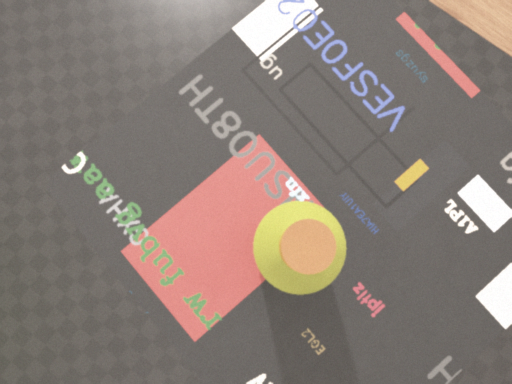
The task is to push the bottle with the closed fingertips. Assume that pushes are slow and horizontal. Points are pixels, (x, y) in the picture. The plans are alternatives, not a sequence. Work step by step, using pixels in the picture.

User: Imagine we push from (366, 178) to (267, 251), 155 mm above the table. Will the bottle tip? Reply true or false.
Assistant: Center of mass: (293, 247)
The push is 155 mm up, and the edge of the base is 28 mm past the center of mass.
Tipping takes table friction over about 0.2, and most tables have more.
Answer: true

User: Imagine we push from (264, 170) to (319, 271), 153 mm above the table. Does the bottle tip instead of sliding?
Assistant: Center of mass: (293, 247)
The push is 153 mm up, and the edge of the base is 28 mm past the center of mass.
Tipping takes table friction over about 0.2, and most tables have more.
Answer: Yes.
